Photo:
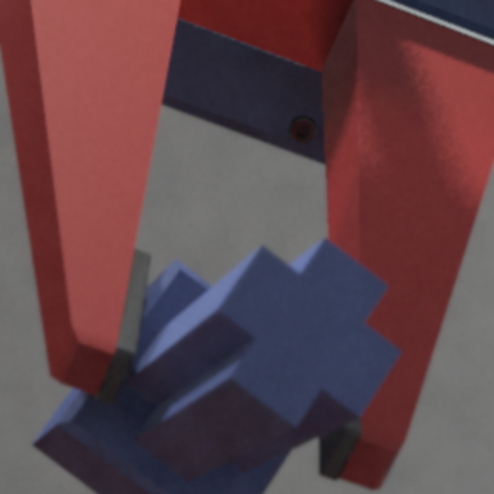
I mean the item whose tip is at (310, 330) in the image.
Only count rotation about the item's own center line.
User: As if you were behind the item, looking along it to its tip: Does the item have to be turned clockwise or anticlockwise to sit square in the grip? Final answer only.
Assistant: clockwise

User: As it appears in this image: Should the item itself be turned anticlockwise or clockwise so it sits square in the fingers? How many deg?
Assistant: anticlockwise, 17.8°

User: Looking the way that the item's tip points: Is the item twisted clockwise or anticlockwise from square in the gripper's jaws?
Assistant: anticlockwise

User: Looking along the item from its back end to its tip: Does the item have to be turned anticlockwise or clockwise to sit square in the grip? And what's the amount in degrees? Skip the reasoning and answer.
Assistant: clockwise, 17.8°
